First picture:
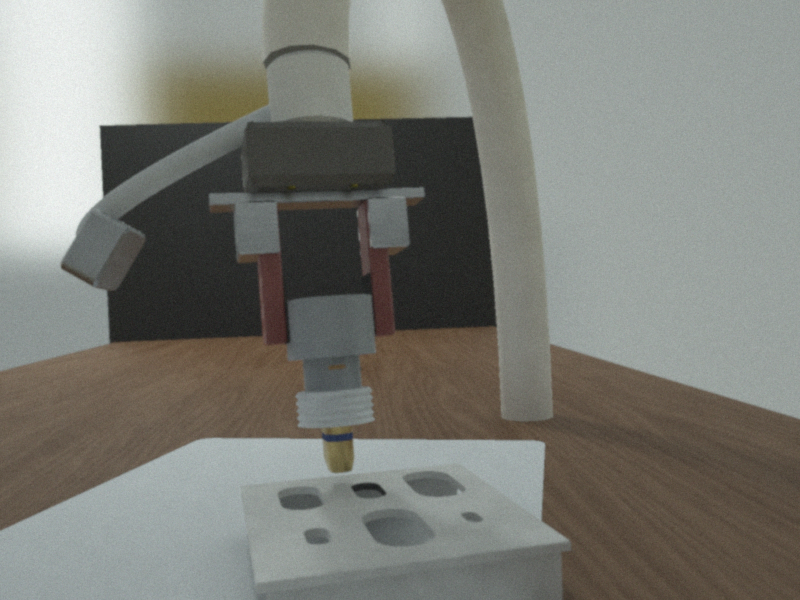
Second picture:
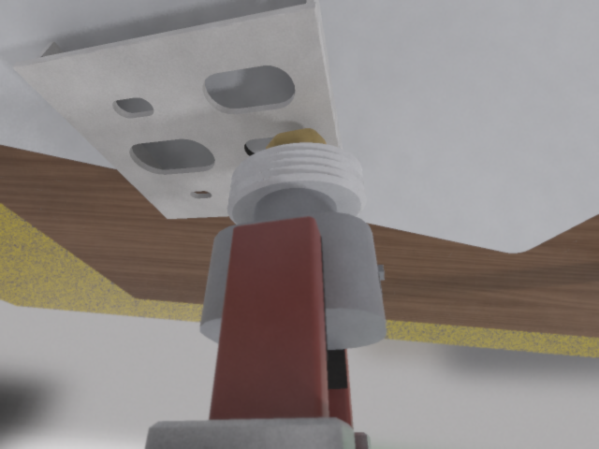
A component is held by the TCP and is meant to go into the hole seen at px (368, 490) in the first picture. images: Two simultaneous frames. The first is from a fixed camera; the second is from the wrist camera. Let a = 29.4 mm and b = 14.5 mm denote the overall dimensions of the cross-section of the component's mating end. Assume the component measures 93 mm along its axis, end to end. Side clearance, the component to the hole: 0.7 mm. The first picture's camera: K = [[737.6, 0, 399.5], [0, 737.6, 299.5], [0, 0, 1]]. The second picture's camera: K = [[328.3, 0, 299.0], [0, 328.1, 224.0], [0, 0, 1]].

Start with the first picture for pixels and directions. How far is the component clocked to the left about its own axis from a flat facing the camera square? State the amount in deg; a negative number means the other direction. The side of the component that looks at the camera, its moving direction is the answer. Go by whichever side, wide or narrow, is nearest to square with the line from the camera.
-9
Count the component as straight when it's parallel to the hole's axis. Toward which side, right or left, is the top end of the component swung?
left
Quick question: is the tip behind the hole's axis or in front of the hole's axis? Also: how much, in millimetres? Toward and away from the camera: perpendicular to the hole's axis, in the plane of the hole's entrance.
14.7 mm behind
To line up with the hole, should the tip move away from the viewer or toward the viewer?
toward
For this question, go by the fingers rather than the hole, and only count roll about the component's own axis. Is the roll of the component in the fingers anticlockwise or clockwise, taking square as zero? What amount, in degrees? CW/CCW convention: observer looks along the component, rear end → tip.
0 degrees
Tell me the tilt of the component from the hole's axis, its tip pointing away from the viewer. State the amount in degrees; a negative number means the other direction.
-6
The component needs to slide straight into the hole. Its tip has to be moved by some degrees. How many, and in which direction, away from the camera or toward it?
6 degrees, away from the camera.
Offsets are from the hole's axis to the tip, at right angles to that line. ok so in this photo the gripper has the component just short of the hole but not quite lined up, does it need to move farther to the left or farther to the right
farther to the right
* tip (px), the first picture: (339, 469)
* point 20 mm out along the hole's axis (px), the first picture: (367, 452)
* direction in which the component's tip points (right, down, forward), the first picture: [0.09, 0.99, -0.07]
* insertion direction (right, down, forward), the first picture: [0.04, 1.00, 0.03]
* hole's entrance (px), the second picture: (271, 148)
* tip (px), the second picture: (295, 139)
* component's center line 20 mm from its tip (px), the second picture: (295, 169)
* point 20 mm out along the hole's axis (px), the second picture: (266, 177)
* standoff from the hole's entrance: 7.9 mm
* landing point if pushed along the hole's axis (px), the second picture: (297, 128)
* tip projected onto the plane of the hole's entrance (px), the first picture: (340, 484)
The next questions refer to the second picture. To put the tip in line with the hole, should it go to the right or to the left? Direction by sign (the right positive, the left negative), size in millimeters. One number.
-11.3
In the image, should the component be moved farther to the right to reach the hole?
No
